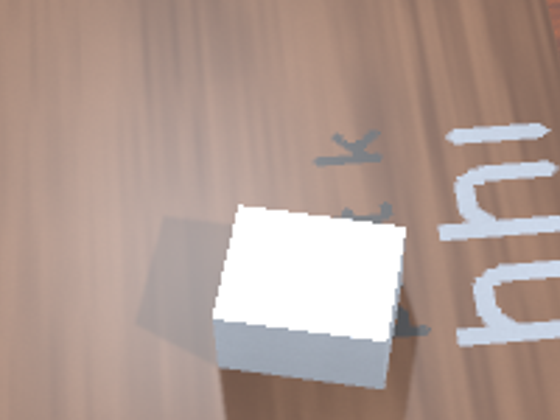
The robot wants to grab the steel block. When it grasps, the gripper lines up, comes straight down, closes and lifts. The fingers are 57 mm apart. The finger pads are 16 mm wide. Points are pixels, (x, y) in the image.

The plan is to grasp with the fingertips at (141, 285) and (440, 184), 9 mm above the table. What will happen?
It slips out as the fingers close.
